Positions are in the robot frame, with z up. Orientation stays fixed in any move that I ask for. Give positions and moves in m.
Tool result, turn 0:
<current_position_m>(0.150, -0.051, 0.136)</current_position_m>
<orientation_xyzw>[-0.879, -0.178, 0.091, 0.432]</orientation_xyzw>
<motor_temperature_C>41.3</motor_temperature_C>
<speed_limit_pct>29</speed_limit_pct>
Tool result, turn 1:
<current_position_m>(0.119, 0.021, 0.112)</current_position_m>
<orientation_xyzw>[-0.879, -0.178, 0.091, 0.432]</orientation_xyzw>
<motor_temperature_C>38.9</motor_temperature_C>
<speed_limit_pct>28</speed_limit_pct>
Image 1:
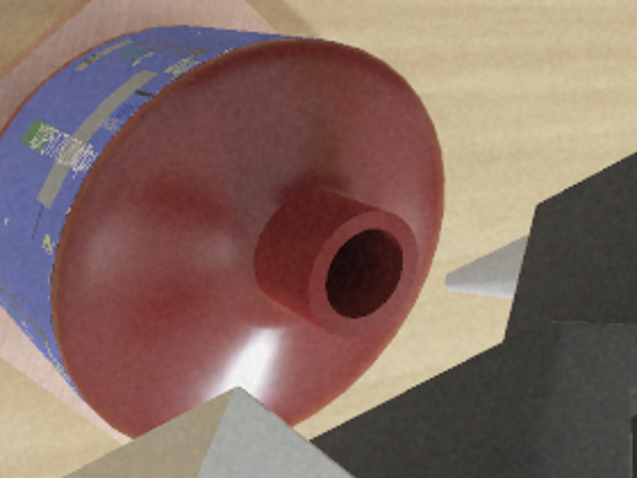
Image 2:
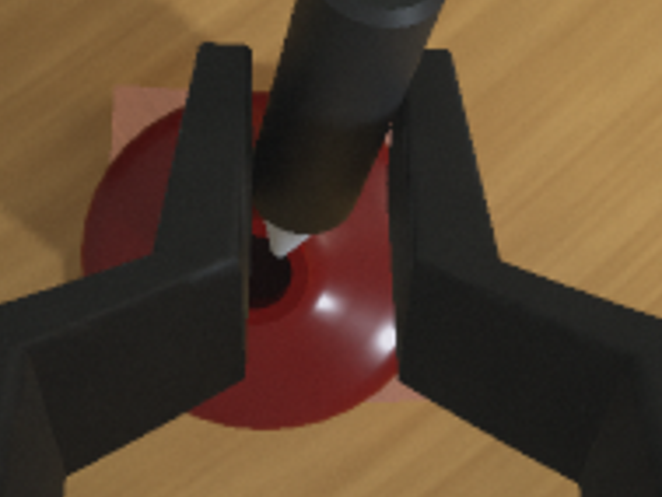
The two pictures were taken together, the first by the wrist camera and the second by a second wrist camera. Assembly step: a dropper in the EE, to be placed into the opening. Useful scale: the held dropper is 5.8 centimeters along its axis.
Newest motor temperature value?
38.9 C
